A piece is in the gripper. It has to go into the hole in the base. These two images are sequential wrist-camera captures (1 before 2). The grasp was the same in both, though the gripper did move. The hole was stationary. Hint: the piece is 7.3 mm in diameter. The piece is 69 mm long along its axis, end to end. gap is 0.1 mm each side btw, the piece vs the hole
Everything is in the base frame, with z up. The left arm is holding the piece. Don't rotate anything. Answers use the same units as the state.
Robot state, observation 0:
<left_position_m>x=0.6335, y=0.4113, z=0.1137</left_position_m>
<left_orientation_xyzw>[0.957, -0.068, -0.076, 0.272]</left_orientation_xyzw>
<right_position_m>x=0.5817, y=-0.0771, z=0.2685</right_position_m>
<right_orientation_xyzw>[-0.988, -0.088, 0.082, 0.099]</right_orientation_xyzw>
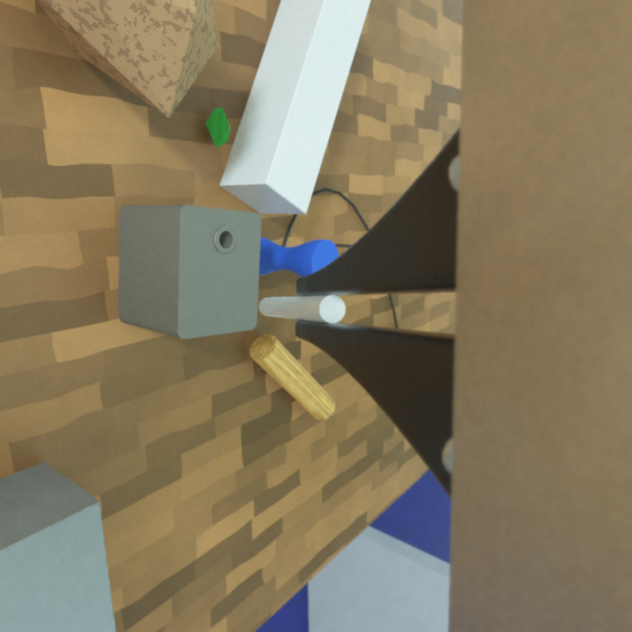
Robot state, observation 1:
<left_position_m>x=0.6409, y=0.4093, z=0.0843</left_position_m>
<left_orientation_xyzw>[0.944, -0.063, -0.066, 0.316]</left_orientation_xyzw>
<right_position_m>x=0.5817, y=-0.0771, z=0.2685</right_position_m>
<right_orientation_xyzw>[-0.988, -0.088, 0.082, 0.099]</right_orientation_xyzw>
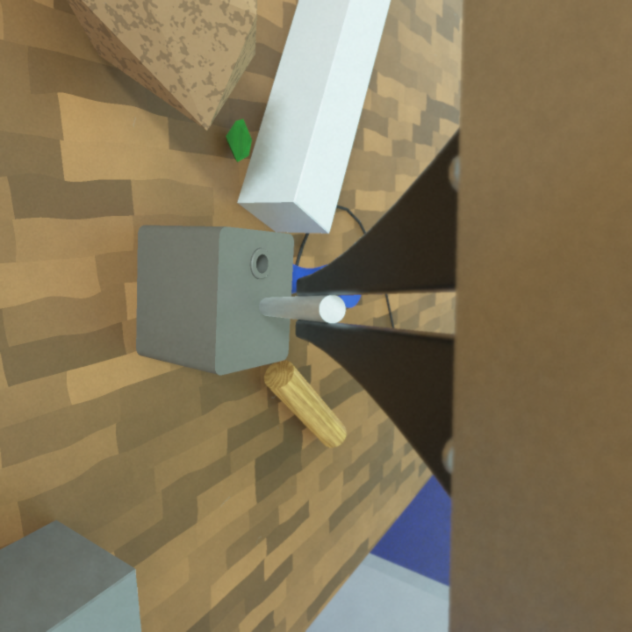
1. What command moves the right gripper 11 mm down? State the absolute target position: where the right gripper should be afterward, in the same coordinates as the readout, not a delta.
x=0.5817, y=-0.0771, z=0.2575
